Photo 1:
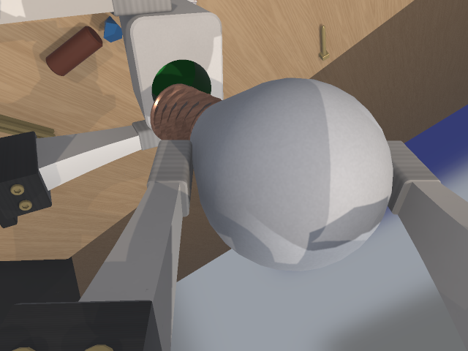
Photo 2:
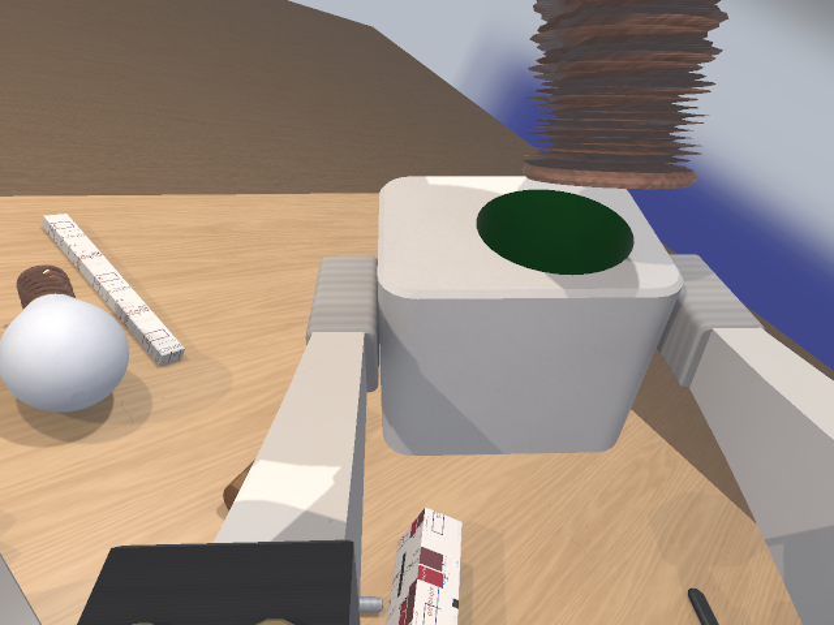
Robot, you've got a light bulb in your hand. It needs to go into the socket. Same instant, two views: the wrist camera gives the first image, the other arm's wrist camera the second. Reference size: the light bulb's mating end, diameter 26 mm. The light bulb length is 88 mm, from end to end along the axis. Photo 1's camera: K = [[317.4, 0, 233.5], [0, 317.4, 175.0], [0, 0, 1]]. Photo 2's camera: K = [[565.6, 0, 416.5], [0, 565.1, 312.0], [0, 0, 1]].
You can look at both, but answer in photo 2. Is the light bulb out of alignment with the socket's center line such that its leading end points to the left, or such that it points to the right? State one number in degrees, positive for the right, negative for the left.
7

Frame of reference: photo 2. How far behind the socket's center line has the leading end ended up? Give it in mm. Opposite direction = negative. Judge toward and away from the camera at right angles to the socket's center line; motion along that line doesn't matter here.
-5.0

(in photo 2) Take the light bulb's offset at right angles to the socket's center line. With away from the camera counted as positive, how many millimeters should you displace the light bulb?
5.0 mm

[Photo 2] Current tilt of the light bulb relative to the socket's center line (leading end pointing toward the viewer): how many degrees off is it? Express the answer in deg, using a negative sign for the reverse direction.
22

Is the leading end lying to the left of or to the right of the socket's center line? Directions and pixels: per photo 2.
Right

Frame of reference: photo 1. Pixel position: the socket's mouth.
[182, 90]

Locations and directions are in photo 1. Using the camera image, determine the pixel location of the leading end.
[175, 113]

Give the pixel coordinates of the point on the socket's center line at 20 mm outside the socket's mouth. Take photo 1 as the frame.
[195, 108]

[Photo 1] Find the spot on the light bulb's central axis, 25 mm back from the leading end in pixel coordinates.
[215, 134]

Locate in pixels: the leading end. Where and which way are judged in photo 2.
[605, 180]

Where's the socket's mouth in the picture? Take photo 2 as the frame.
[553, 227]

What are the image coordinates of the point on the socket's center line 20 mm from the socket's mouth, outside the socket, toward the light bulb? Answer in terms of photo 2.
[577, 115]

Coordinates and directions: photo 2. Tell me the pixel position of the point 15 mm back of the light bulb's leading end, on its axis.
[618, 73]

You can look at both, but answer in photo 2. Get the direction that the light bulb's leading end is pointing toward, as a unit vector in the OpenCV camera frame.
[-0.02, 0.95, 0.32]

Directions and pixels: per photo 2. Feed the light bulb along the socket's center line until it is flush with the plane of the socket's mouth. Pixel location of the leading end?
[586, 250]

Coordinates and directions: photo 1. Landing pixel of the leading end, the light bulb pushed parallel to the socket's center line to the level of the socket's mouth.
[168, 101]

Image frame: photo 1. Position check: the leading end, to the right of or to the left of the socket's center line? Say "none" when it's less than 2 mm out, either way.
Left

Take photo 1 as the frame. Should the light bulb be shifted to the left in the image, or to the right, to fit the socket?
It should be shifted to the right.

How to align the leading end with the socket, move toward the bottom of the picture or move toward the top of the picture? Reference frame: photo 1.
Up
